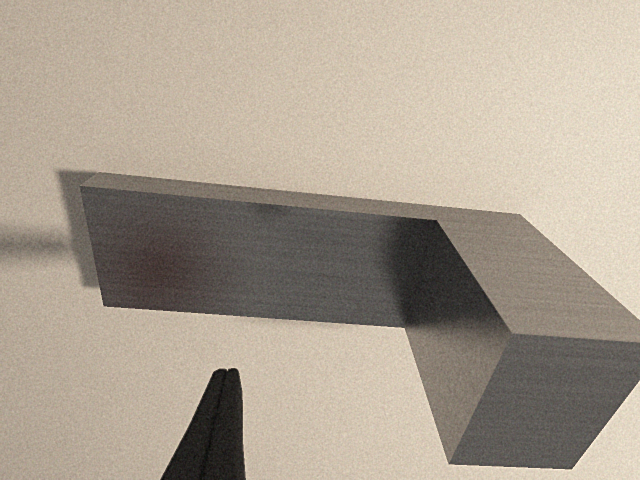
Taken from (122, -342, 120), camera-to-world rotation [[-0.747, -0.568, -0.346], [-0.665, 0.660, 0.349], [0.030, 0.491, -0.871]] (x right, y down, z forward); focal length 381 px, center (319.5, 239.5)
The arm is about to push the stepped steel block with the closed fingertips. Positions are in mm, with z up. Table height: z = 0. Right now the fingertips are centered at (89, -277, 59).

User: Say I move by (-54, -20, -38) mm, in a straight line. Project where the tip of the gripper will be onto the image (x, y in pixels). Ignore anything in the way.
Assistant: (412, 327)

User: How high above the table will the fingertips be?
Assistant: 21 mm

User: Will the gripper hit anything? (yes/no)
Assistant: yes

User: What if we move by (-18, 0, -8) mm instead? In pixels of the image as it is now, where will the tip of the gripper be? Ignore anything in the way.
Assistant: (290, 382)

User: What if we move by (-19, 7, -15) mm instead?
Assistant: (279, 379)

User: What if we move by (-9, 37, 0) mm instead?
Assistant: (175, 466)

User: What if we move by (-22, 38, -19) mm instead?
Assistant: (228, 424)

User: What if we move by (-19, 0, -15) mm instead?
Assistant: (293, 364)

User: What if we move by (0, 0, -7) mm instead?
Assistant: (234, 355)

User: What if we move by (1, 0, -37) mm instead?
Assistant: (246, 280)
